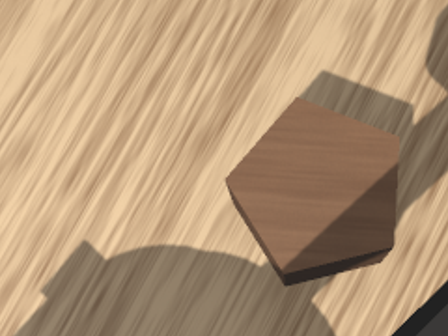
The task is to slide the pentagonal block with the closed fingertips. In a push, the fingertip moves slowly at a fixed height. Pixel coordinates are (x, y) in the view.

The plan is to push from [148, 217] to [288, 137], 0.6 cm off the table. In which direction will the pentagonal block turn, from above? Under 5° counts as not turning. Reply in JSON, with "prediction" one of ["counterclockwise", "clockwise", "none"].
{"prediction": "clockwise"}
